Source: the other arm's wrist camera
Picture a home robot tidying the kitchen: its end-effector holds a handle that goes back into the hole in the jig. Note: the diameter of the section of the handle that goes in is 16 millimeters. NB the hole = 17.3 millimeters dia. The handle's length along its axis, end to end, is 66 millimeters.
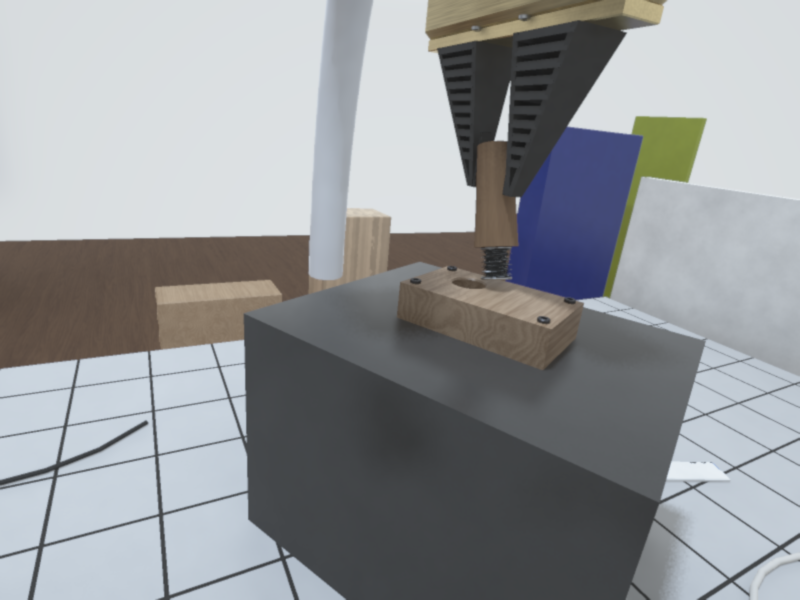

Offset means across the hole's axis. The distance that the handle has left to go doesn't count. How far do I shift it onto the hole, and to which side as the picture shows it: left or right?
13 mm to the left

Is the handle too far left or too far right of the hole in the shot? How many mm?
Right, 13 mm

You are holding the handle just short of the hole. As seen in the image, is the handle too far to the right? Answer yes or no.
Yes

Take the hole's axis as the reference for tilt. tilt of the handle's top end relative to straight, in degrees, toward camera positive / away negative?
-14°

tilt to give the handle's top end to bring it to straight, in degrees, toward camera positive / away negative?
+14°

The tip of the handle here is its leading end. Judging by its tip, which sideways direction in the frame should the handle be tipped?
Left
